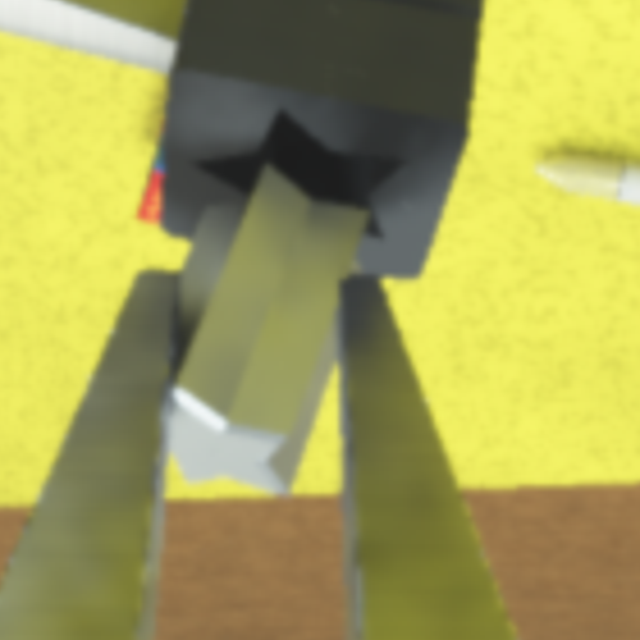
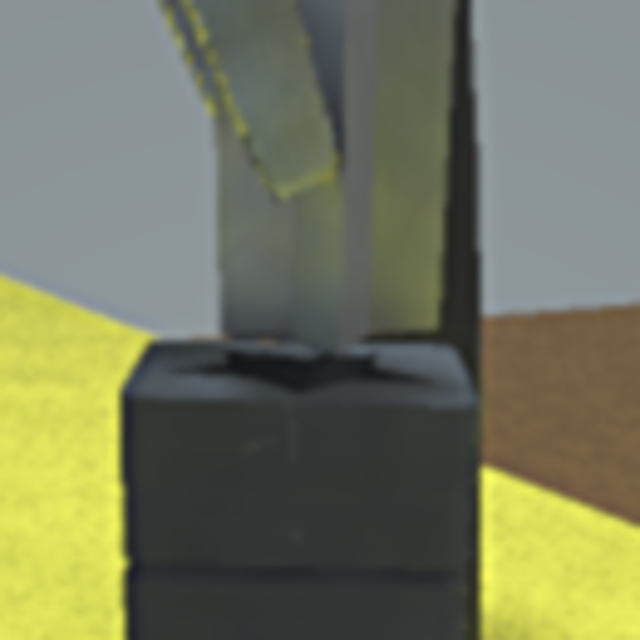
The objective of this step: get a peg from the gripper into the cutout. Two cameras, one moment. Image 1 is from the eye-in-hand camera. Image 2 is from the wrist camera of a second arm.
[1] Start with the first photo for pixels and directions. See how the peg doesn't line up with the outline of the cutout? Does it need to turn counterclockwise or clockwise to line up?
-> clockwise

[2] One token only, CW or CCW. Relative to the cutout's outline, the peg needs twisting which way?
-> CW

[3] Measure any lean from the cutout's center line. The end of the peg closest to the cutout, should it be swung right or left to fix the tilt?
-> It should be swung left.

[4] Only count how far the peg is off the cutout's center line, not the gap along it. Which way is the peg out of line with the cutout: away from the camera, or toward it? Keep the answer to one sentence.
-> It is out of line away from the camera.

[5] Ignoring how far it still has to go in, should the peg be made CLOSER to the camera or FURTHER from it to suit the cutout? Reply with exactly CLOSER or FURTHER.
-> CLOSER
